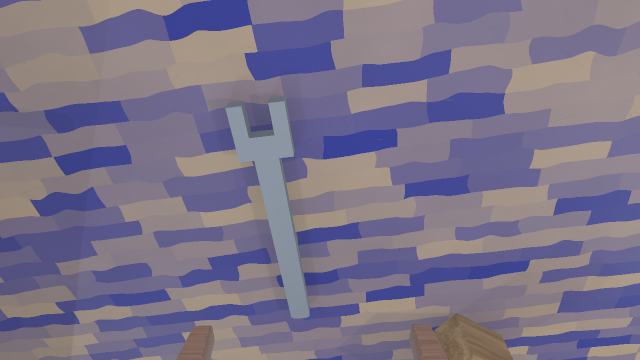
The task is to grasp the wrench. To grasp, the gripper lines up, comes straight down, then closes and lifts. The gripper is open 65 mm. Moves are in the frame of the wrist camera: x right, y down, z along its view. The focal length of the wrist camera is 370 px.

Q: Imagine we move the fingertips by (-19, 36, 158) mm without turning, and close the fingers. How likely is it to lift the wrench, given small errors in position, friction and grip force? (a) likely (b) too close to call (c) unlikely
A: b
